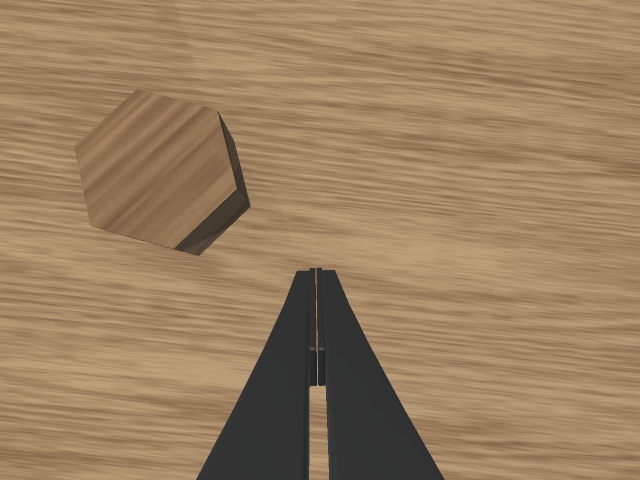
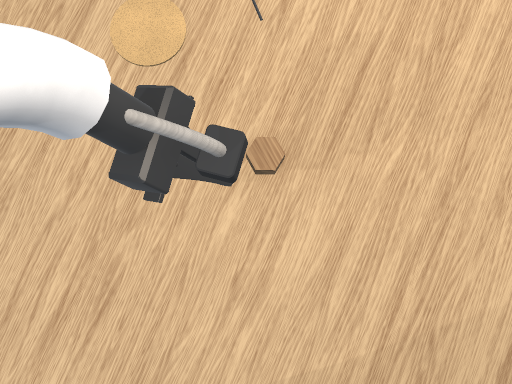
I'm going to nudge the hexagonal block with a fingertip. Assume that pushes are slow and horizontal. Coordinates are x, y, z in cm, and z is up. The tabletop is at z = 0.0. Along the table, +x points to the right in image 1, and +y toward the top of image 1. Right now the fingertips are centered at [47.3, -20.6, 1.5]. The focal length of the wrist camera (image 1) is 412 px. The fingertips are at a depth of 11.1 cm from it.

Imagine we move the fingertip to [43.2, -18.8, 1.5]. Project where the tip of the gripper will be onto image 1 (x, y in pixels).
[166, 219]

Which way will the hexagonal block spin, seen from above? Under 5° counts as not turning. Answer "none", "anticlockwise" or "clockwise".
clockwise

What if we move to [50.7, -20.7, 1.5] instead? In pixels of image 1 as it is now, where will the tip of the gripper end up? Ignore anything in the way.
[441, 287]

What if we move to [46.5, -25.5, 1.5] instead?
[283, 476]

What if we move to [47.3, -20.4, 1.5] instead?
[316, 278]

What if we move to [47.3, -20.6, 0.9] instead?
[316, 283]

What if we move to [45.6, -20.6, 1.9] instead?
[249, 283]
